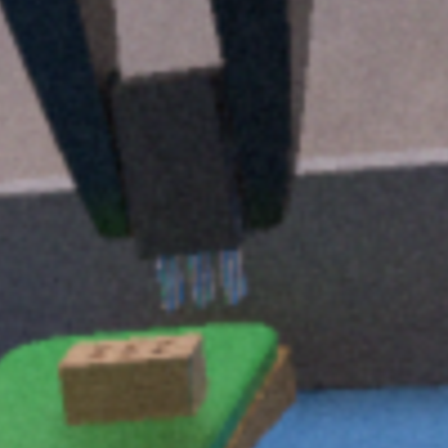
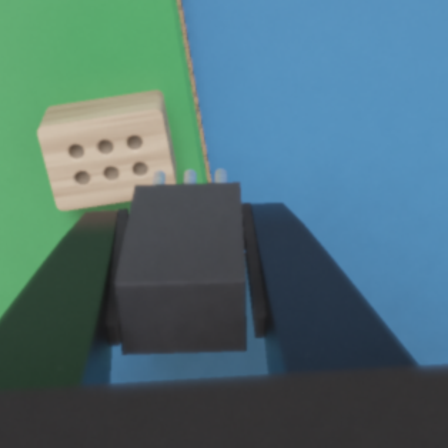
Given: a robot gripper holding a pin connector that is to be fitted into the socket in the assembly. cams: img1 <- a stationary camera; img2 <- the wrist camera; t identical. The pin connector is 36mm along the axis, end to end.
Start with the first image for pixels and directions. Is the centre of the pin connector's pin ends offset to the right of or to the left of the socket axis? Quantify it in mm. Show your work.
Tip at (205,302), socket at (130,349)
Gap along the axis ≈ 7.5 mm
Pushed straight in, it lands at (210,348)
Its miss has a component of 79.7 px right
Scale that way ≈ 6.23 px/mm
Offset = 79.7 / 6.23 = 12.8 mm
Answer: right, 12.8 mm
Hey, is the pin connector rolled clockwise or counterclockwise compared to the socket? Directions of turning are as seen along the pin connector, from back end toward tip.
clockwise
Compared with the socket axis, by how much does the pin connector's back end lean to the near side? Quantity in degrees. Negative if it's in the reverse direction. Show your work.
If it were straight, the pin connector would be seen about 79° from end-on
It's seen about 79° from end-on
Its back end leans 79 - 79 = 0°
Answer: 0
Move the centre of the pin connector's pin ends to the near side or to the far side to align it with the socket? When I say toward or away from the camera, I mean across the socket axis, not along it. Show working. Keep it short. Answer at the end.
The first image: tip at (205,302), socket at (130,349)
The second image: tip at (191,188), socket at (108,161)
Let g be the gap along the axis, d the offset away from the first image's camera, and s the offset to the right in the first image
s ≈ 12.8 mm
In the first image it looks 6.0 mm out along the axis: 0.98 g + 0.2 d = 6.0
In the second image it looks 1.8 mm out along the axis: 0.42 g - 0.76 d - 0.49 s = 1.8
Solving: g = 7.4 mm, d = -6.5 mm
Answer: far side
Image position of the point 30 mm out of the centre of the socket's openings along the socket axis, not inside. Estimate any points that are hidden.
(108,164)
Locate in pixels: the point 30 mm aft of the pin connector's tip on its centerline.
(175,113)
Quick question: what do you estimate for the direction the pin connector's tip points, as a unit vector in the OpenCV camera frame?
[0.16, 0.93, 0.33]
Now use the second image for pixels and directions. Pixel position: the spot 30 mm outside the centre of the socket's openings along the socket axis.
(90,250)
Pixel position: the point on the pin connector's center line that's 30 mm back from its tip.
(184,292)
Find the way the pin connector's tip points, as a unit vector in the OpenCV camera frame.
[-0.02, -0.42, 0.91]
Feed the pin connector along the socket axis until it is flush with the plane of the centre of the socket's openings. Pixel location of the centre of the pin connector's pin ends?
(190,169)
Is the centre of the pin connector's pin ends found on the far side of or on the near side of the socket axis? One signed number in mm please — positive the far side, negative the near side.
0.3
